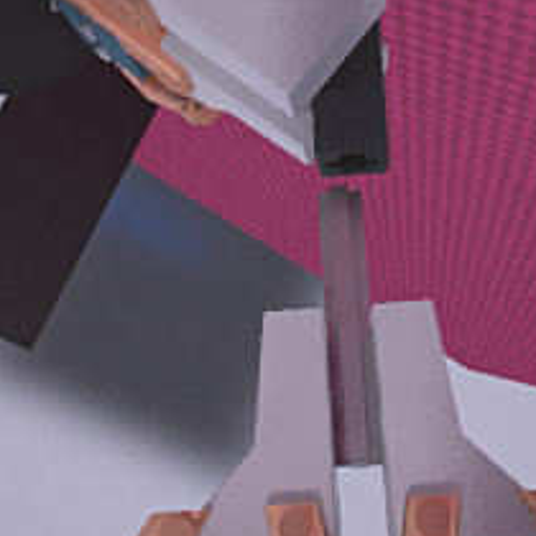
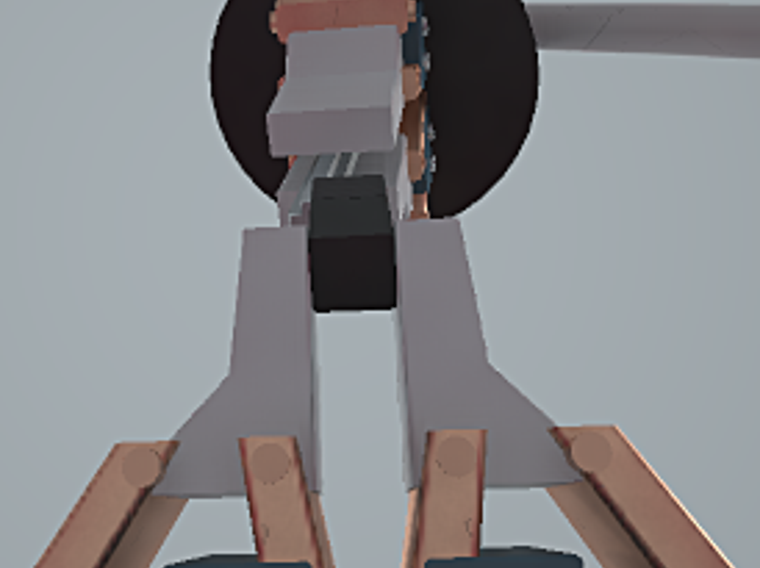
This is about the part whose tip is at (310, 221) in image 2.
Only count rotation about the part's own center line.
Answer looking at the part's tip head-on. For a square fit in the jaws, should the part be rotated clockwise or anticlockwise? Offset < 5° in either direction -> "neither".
neither
